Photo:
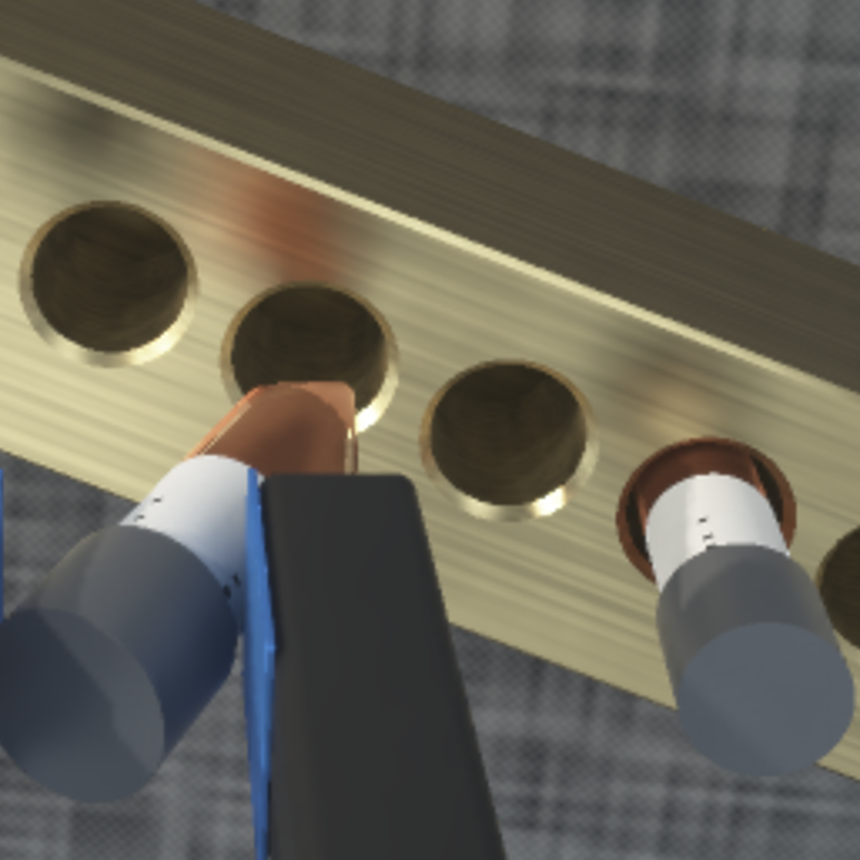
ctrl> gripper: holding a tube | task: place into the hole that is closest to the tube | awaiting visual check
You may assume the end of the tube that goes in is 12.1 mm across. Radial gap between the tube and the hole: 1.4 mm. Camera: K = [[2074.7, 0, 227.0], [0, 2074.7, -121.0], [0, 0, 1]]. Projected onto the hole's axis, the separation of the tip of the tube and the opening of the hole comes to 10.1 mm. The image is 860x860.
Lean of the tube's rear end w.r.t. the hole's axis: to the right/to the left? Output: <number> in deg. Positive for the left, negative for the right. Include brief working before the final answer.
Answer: Tip at x=339, y=396
50 mm back along its center line: x=69, y=705
If it were straight, that would be at x=343, y=757
The difference has a component of 276.7 px to the left
At about 14.79 px/mm, that's 276.7 / 14.79 = 18.7 mm
Its rear end leans asin(18.7 / 50) = 22° that way, so its tip points to the right
Answer: 22
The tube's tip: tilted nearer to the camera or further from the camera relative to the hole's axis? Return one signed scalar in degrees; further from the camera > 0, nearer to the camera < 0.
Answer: 1
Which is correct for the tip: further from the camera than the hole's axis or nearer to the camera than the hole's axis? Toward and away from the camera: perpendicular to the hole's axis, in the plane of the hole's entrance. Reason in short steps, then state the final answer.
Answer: Tip at x=339, y=396, hole at x=309, y=363
Gap along the axis ≈ 10.1 mm
Pushed straight in, it lands at x=338, y=345
Its miss has a component of 18.6 px nearer to the camera
Scale that way ≈ 9.67 px/mm
Offset = 18.6 / 9.67 = 1.9 mm
Answer: Nearer
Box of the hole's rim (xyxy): [230, 290, 388, 435]
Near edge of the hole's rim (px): x=309, y=290
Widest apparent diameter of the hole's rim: 158 px
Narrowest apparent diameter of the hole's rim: 144 px
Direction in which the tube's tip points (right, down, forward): [0.42, -0.20, 0.89]
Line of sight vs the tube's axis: 34°
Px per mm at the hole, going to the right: 10.5
